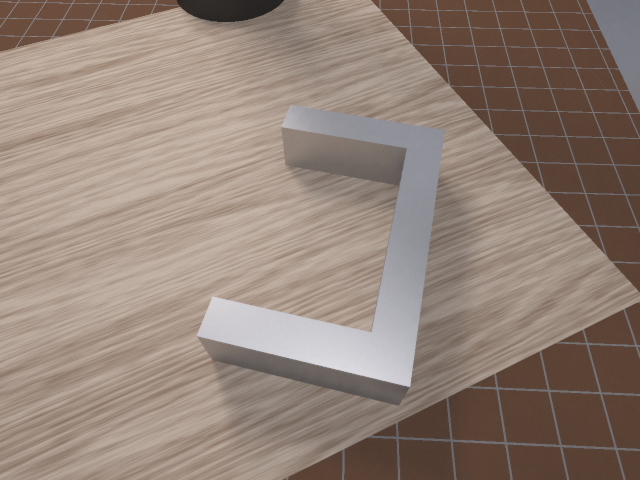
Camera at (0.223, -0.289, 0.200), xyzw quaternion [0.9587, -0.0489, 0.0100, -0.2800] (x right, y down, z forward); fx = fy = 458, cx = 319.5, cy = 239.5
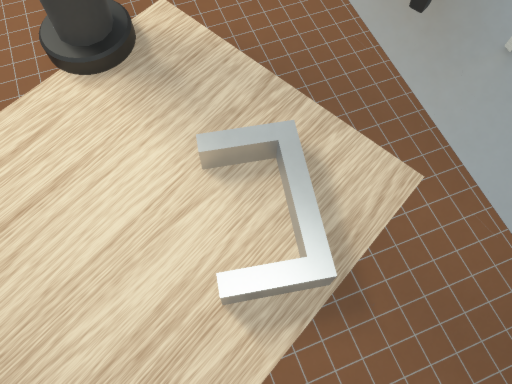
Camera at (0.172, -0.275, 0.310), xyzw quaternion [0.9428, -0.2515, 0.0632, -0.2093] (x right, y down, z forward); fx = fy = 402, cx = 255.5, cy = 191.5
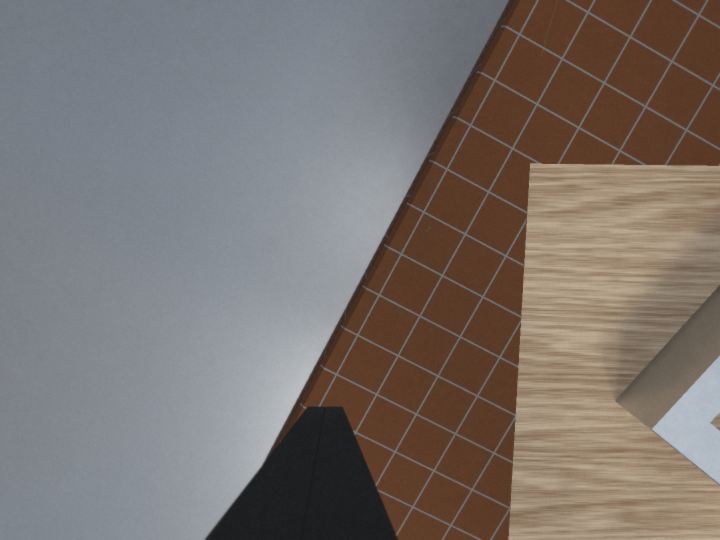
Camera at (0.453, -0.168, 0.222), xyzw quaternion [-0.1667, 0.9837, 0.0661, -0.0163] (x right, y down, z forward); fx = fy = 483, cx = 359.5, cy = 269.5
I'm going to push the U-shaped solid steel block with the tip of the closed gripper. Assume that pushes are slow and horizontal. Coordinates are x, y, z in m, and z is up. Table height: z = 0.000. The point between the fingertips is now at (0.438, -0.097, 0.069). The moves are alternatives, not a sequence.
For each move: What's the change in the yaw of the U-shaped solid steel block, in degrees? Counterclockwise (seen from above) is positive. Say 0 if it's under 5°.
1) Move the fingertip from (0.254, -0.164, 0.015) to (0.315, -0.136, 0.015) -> -19
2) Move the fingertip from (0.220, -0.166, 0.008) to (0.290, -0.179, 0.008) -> 0
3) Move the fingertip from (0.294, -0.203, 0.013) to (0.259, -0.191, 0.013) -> -14
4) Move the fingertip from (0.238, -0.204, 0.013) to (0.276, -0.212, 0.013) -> 20
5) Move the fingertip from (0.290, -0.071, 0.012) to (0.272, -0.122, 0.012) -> 0
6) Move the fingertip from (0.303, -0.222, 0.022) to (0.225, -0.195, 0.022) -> -33
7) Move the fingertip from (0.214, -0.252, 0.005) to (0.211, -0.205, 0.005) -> -14
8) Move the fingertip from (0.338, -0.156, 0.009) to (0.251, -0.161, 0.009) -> 22
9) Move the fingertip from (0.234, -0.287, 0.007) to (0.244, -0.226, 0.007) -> 0
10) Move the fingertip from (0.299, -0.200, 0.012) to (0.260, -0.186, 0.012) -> -11
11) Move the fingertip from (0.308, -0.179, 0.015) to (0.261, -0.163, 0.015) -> 17
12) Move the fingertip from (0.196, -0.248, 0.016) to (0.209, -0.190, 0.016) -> -17
